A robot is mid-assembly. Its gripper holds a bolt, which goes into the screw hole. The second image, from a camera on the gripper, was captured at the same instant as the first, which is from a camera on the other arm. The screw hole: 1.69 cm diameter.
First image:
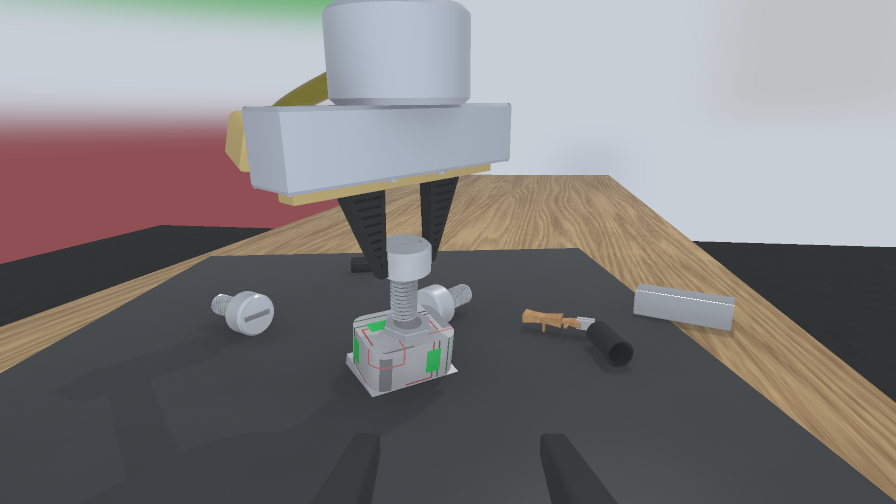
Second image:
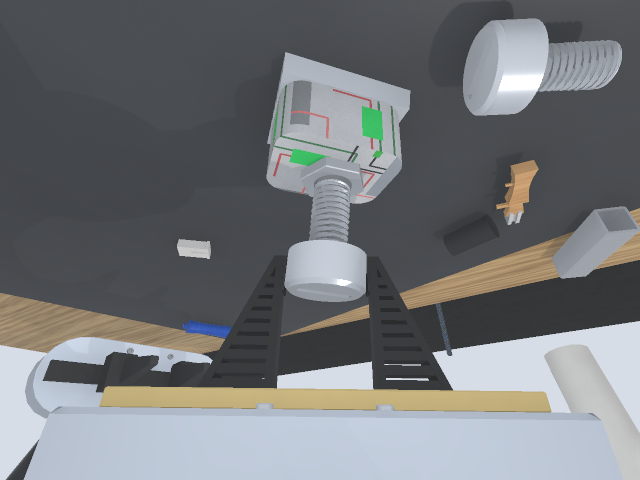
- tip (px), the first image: (403,314)
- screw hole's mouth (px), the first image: (407,321)
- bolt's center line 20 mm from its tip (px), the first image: (403,284)
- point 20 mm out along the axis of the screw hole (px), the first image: (409,291)
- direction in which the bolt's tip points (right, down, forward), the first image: [-0.04, 0.90, 0.42]
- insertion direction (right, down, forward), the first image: [-0.08, 0.91, 0.40]
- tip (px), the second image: (332,188)
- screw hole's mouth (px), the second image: (332,185)
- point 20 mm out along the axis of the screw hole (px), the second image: (331,227)
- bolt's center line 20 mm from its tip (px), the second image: (329,231)
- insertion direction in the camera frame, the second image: [0.03, -0.93, 0.37]
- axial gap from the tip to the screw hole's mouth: 3 mm
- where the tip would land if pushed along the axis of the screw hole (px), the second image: (332,181)
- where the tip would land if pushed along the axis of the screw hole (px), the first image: (403,319)
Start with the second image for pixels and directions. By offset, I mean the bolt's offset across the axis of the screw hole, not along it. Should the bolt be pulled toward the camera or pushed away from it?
pushed
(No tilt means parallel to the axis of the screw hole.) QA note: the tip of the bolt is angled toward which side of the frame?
Right
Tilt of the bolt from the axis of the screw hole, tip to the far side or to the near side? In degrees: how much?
1 deg to the far side
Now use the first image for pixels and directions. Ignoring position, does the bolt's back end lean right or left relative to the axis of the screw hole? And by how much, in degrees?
2 deg left
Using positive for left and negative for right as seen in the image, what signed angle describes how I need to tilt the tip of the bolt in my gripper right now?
2°
